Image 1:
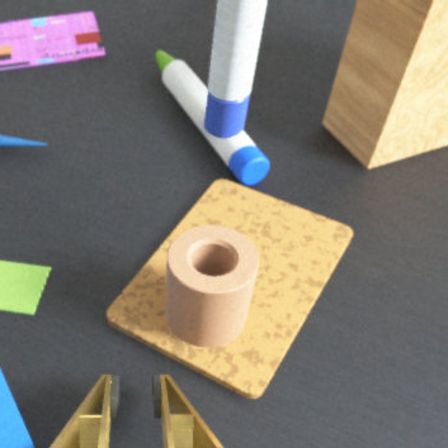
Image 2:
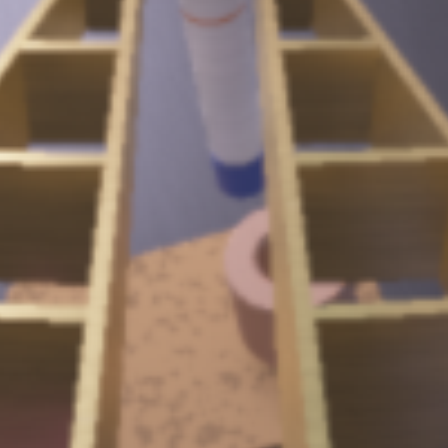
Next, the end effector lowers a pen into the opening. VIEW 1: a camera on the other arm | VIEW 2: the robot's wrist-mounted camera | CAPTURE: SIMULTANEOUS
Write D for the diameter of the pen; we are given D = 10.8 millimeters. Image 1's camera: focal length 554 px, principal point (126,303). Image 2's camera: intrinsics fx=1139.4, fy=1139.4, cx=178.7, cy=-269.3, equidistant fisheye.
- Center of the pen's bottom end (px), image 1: (223,128)
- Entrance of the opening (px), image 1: (212,257)
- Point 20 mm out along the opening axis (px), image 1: (218,212)
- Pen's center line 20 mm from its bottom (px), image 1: (233,60)
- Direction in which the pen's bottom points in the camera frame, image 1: [0.02, 0.58, 0.81]
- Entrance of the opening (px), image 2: (289,256)
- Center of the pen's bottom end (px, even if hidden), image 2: (244,179)
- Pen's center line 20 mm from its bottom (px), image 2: (232,116)
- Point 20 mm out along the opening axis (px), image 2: (282,210)
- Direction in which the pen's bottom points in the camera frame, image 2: [0.14, 0.85, 0.51]
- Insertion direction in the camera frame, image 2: [0.14, 0.83, 0.54]
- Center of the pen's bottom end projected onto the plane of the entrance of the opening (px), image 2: (263,283)
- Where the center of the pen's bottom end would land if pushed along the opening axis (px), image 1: (210,236)

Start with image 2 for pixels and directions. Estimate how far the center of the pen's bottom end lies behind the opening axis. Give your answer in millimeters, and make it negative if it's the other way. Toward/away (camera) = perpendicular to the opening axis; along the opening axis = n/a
-6.1

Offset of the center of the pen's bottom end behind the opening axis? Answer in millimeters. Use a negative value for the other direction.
-6.1

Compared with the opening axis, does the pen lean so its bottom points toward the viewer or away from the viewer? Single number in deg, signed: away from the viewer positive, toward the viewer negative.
-2

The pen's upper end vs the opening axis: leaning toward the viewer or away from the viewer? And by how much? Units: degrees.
2 degrees away

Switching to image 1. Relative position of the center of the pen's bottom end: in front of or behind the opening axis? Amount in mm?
8.9 mm behind

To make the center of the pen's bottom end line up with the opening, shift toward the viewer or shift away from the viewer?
Toward
